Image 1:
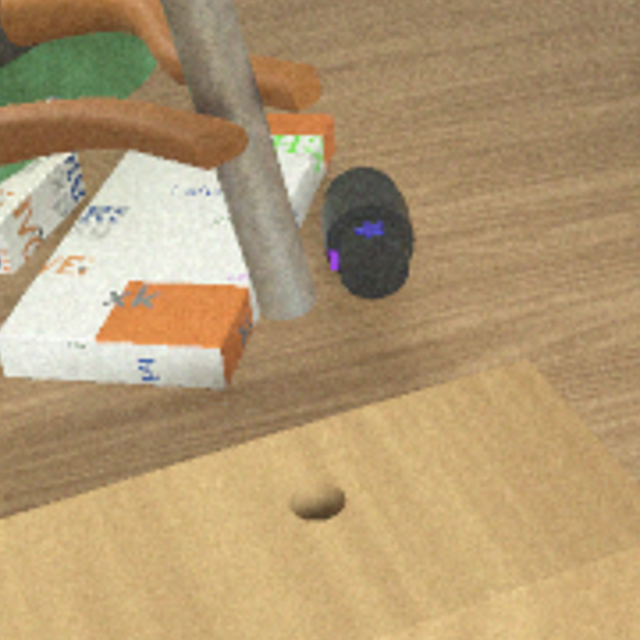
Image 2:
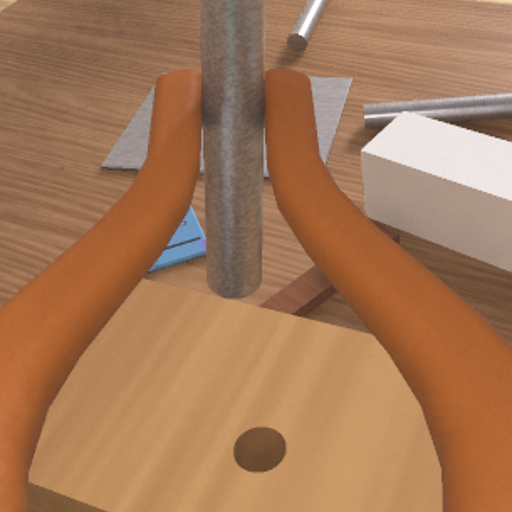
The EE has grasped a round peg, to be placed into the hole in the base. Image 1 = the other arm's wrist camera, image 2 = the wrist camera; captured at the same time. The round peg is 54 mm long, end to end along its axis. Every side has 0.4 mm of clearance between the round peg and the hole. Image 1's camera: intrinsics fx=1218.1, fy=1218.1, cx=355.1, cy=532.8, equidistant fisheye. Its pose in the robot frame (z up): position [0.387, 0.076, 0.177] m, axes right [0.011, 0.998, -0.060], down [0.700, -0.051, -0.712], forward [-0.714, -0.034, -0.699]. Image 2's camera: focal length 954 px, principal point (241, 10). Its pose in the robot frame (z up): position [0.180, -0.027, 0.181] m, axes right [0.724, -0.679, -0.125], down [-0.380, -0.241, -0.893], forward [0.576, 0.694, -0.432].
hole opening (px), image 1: (317, 501)
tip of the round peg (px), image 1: (288, 302)
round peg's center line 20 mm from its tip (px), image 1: (251, 179)
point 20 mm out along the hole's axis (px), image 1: (306, 402)
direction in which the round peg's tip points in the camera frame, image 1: [0.21, 0.67, 0.71]
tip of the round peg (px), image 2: (234, 278)
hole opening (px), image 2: (259, 449)
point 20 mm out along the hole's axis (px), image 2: (245, 360)
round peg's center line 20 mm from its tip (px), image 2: (233, 173)
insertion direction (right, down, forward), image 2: [0.12, 0.89, 0.43]
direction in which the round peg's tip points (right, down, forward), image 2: [0.00, 0.86, 0.51]
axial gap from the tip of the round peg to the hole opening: 37.5 mm
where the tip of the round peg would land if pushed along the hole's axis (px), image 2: (263, 453)
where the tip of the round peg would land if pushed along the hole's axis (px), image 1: (311, 501)

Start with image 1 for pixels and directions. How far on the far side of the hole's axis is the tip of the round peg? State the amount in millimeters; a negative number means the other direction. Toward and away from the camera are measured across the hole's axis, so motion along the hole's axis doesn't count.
0.3

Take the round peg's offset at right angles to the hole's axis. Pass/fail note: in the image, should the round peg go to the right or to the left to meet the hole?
To the right

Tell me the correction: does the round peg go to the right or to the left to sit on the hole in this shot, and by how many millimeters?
To the right, 1.0 millimeters

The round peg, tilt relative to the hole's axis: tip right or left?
right

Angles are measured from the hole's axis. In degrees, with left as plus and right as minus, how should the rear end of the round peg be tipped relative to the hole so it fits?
-9°

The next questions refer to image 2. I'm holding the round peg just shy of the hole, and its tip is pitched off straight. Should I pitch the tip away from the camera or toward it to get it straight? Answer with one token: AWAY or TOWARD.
TOWARD

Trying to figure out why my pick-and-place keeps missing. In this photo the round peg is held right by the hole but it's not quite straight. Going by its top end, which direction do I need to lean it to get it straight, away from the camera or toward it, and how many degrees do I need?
Away from the camera, 6°
